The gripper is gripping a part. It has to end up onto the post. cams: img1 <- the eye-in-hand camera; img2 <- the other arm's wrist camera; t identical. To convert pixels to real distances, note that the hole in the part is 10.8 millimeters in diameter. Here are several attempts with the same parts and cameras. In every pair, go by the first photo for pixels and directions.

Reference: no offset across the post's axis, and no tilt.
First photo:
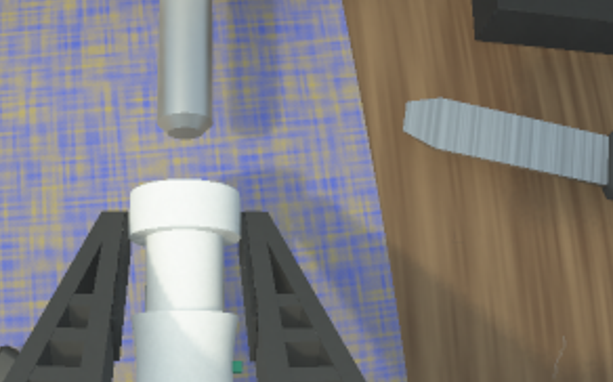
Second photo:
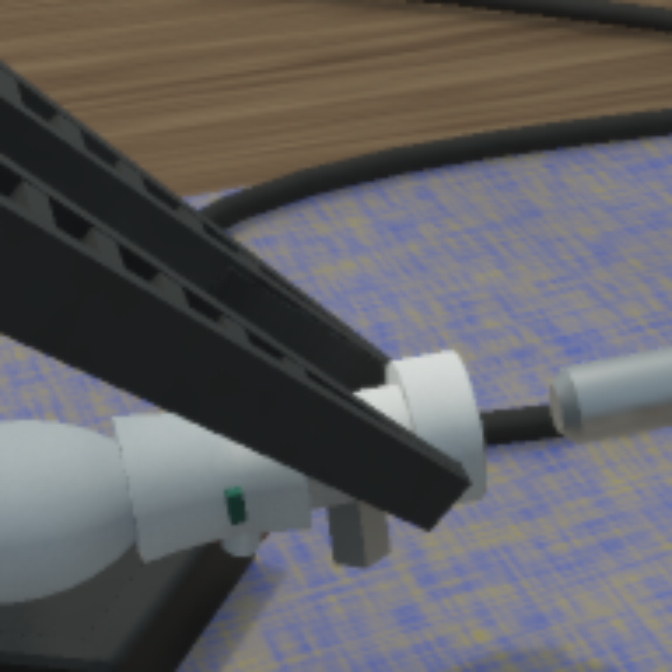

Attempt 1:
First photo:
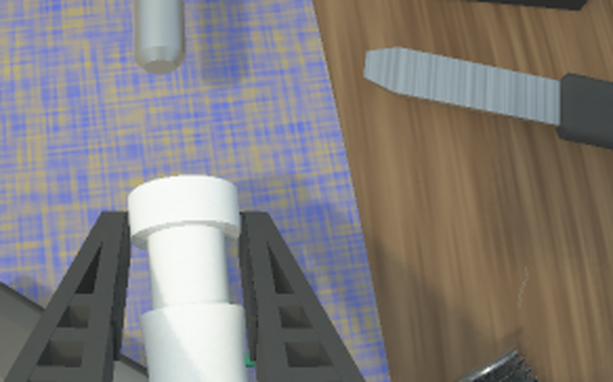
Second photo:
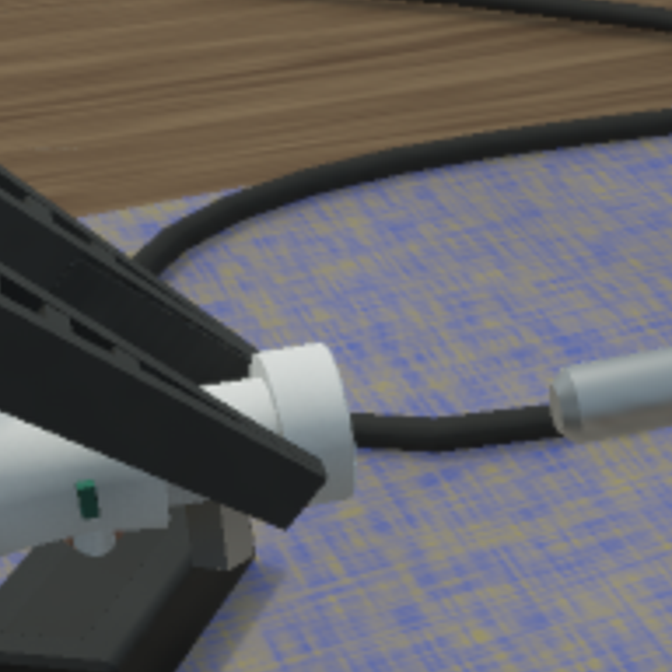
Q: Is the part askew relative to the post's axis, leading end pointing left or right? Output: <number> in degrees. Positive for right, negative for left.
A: -3
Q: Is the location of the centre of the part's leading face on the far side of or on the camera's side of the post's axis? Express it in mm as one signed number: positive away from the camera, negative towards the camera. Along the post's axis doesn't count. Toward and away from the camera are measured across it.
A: -6
